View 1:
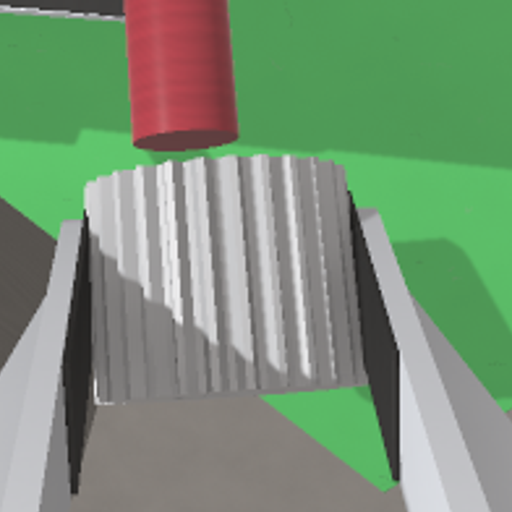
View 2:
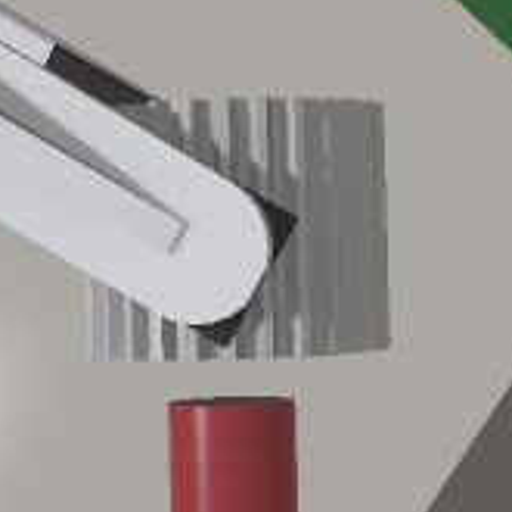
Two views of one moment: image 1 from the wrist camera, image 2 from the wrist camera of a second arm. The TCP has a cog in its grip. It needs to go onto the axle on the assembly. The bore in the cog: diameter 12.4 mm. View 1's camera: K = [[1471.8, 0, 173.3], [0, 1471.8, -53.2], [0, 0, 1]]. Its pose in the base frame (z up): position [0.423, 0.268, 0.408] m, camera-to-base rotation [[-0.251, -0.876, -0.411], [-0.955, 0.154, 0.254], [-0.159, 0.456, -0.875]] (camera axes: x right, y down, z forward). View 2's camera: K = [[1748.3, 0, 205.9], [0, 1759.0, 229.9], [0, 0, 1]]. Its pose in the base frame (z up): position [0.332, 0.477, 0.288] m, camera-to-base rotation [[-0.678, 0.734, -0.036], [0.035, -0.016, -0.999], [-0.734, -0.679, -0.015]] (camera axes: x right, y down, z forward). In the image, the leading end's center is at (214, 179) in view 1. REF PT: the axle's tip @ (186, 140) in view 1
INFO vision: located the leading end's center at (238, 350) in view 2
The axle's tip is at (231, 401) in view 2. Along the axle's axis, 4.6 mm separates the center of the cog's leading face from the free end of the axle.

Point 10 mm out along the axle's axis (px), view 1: (192, 230)
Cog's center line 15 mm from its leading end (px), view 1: (225, 318)
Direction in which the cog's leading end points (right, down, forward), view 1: [-0.07, -0.95, 0.32]
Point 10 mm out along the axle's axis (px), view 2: (228, 294)
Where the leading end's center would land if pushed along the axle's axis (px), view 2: (240, 399)
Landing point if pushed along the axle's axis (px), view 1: (211, 139)
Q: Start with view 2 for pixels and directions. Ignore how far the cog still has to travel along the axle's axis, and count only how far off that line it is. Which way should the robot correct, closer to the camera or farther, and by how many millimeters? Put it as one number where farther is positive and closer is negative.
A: -3 mm
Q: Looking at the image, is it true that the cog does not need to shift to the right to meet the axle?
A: Yes
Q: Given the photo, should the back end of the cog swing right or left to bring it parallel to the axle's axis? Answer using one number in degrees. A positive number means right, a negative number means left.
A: 0
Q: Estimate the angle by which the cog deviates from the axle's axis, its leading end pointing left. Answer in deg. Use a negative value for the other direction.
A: 0
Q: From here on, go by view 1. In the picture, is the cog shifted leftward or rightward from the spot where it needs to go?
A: It's shifted rightward.
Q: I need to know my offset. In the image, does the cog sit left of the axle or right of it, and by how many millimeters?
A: Right of it, 3 mm
